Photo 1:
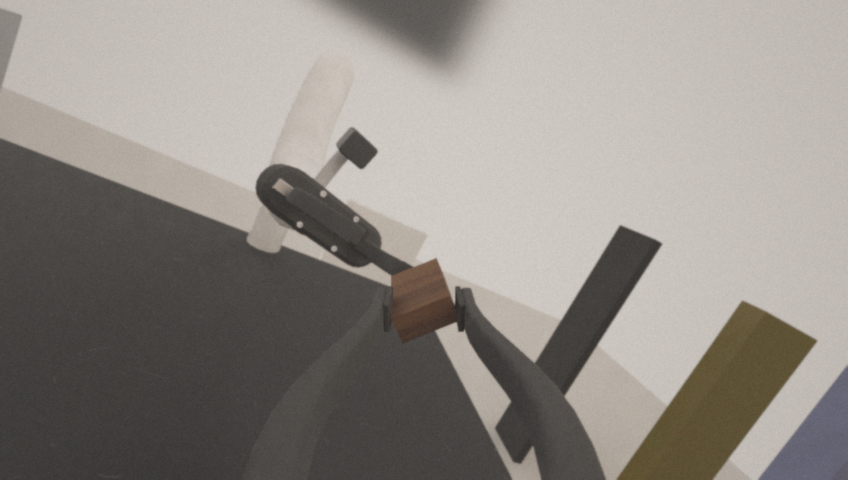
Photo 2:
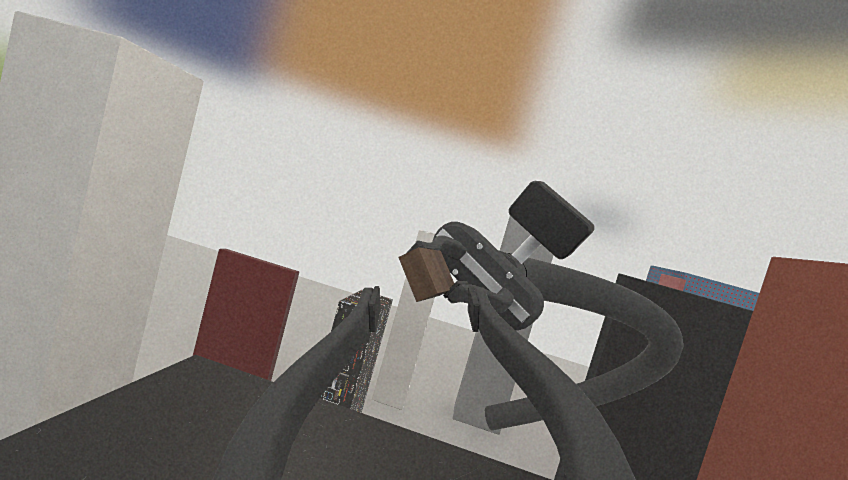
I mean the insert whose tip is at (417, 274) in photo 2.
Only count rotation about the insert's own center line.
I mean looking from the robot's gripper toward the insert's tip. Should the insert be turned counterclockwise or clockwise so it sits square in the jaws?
clockwise
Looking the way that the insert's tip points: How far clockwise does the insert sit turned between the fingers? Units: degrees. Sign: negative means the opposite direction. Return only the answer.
-22
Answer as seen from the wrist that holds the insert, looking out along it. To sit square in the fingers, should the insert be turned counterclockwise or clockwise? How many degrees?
clockwise, 22 degrees
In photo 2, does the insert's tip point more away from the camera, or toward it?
toward
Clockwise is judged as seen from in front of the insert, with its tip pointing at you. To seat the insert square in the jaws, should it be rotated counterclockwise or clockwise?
counterclockwise
